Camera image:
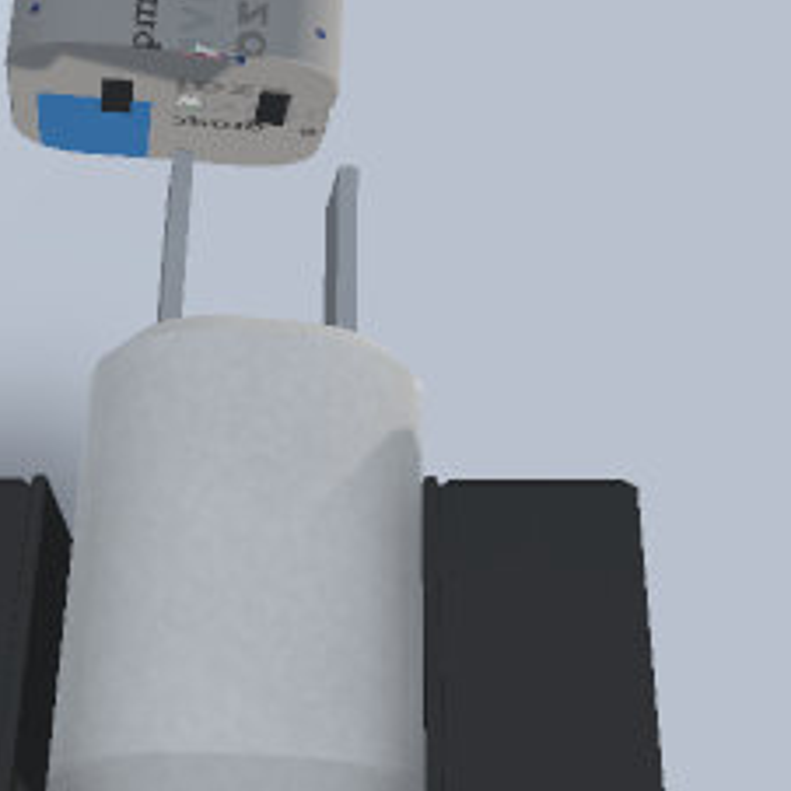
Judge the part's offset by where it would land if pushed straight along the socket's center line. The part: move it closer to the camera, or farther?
Farther
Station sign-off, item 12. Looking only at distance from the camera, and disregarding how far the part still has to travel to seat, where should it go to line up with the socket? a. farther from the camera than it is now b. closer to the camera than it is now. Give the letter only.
a
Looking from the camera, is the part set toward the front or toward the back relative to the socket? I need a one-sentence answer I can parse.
It is set toward the front.
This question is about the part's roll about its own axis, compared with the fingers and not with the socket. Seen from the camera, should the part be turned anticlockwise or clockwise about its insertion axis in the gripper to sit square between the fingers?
Anticlockwise
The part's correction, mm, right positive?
-5.8 mm
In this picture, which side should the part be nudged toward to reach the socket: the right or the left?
It should be nudged toward the left.
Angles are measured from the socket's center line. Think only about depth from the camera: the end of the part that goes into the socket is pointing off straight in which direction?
Away from the camera
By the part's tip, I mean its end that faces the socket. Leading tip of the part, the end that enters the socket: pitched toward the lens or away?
Away
